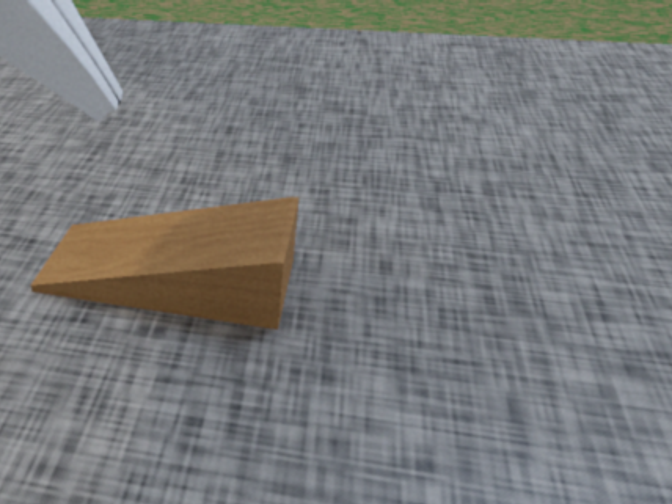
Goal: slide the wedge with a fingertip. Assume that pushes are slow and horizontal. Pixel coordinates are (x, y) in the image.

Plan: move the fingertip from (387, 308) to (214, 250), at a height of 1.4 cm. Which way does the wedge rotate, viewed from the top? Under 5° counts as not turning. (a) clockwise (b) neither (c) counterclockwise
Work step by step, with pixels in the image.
In the image, it goes mostly left.
The center of mass is at (196, 259). Projected to the push's height, it's at (195, 246).
The push's line passes through the center of mass.
Pushing left, through the center of mass, slides it with almost no turn.
Answer: b
